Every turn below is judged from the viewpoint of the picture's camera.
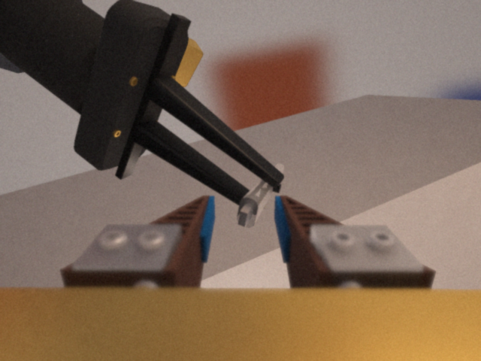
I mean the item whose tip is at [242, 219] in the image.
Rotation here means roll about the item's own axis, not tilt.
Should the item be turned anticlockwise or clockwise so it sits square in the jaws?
Clockwise

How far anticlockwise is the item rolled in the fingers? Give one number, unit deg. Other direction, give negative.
20
